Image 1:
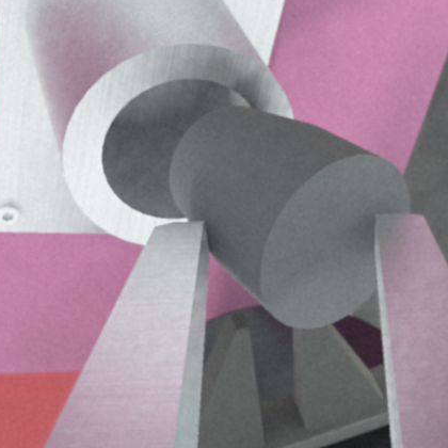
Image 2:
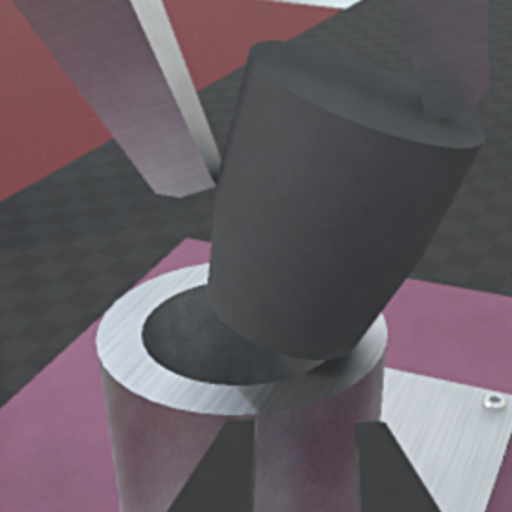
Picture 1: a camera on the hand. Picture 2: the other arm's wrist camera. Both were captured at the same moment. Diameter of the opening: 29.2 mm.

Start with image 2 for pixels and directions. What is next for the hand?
Tilt the gripped plug's tail end 19° left, pivoting on its leading end. Move the gripped plug 5.9 mm left and 2.4 mm away from the camera. Then guide it straight in.
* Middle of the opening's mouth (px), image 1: [184, 152]
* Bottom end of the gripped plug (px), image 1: [224, 164]
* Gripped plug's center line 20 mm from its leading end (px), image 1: [291, 211]
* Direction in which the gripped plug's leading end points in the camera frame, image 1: [-0.65, -0.46, 0.60]
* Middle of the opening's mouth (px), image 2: [242, 327]
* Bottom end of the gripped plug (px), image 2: [283, 313]
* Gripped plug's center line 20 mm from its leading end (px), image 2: [332, 185]
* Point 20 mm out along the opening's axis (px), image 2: [237, 200]
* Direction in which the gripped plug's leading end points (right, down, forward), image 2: [-0.31, 0.79, 0.53]
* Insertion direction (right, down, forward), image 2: [0.02, 0.82, 0.58]
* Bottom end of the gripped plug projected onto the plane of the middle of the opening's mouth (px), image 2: [283, 335]
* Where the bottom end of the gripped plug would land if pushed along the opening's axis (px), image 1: [218, 153]
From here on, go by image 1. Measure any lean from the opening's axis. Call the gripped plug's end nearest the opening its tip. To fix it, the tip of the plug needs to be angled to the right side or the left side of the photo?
It needs to be angled to the right side.
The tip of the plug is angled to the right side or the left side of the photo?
It is angled to the left side.
